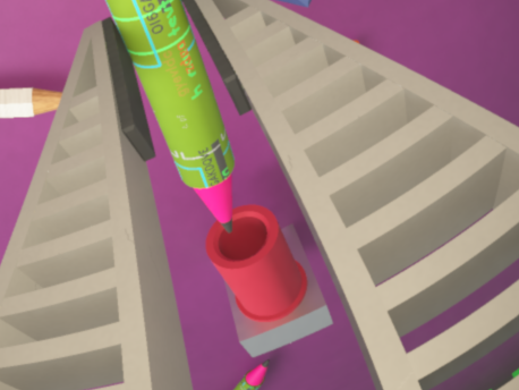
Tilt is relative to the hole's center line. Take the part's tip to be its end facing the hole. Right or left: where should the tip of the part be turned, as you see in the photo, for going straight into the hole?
right
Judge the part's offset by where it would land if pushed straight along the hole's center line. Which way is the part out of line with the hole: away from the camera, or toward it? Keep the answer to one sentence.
It is out of line toward the camera.
